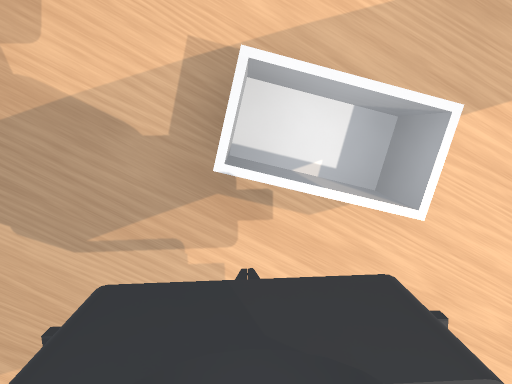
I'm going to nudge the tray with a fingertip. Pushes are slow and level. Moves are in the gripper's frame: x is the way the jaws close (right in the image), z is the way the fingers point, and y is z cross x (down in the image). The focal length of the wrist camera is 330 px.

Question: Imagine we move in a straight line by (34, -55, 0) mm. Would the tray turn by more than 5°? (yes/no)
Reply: no

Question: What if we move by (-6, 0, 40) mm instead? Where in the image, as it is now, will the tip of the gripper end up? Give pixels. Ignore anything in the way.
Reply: (236, 248)
